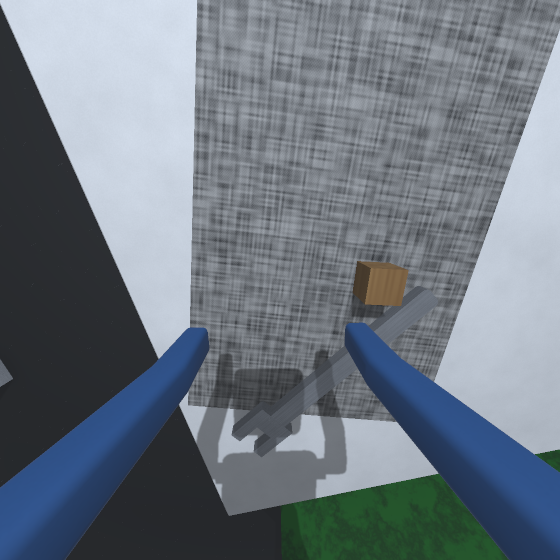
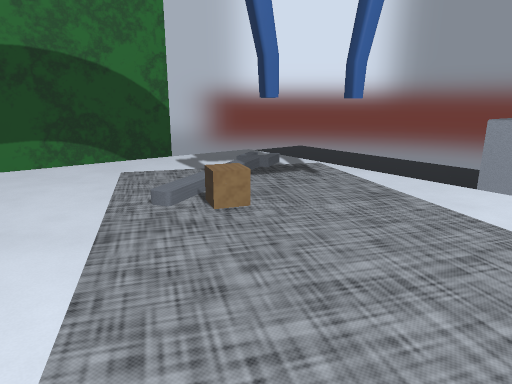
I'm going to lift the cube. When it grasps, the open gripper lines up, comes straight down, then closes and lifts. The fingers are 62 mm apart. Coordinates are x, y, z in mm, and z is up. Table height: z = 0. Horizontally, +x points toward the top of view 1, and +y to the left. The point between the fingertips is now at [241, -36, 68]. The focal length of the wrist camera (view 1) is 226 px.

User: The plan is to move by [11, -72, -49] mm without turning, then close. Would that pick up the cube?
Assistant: Yes.

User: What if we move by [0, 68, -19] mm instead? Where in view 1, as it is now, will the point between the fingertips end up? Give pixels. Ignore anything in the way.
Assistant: [148, 321]

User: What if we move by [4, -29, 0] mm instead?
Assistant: [340, 328]
